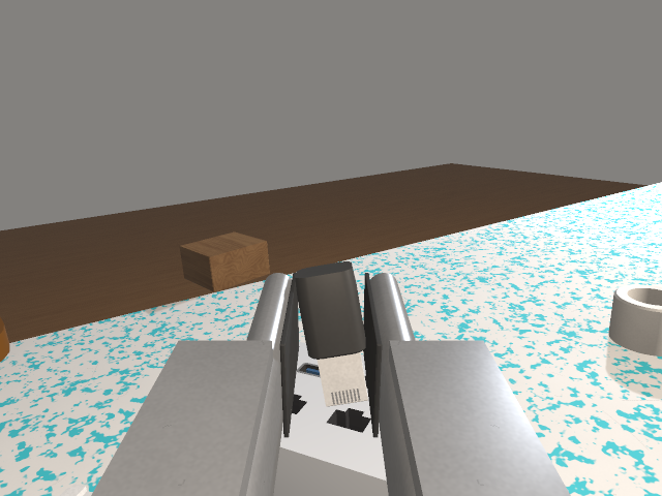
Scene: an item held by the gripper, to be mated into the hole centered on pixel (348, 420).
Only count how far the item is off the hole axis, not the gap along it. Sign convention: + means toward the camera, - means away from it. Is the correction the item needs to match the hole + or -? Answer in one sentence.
The correction is -.

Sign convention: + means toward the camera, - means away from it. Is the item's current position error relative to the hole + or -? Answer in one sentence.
The error is +.

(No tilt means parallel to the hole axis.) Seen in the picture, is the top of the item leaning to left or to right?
left

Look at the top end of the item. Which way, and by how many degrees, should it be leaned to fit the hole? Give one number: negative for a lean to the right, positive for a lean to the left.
-7°

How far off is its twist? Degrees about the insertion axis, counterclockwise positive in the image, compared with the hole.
+26

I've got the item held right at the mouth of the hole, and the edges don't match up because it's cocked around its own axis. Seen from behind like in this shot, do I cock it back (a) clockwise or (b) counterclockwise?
a

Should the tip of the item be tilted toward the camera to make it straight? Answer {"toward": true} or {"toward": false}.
{"toward": false}

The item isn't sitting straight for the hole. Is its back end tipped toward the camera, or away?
Away

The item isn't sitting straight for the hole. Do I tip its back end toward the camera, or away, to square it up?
Toward
